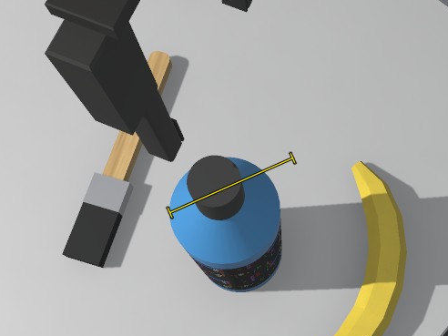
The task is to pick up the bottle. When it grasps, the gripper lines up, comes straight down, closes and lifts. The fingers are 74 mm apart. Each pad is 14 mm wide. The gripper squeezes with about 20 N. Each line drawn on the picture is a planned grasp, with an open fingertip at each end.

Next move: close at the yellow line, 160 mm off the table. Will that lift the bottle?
Yes
